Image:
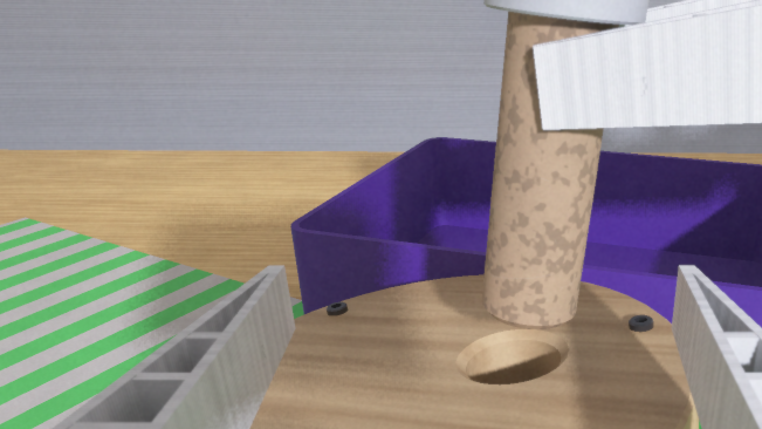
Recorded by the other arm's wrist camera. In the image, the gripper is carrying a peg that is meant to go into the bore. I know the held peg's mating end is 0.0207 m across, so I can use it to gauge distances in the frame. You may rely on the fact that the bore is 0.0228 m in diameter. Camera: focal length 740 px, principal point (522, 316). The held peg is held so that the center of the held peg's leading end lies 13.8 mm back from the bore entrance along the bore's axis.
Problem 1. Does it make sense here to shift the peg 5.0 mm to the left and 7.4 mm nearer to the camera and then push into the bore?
No. That move goes the wrong way. Tilt the peg's tail end 14 degrees to the left, pivoting on its leading end. Shift the peg 5.0 mm to the left and 7.4 mm further from the camera. Then slide it straight in.

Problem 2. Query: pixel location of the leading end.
(528, 312)

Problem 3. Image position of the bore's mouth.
(512, 355)

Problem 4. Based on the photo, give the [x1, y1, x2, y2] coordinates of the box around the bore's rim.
[464, 332, 560, 380]

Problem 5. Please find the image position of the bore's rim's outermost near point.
(515, 378)

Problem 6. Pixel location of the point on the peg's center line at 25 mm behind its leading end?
(541, 201)

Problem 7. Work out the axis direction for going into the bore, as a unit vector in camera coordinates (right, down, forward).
[0.13, 0.90, 0.42]

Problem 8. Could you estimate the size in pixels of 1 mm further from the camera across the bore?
2.0

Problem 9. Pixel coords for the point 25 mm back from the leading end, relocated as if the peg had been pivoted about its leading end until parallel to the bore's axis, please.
(512, 202)

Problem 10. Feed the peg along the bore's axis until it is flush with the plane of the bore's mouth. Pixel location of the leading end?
(535, 366)

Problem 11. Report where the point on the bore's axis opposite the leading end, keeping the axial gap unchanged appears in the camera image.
(503, 302)
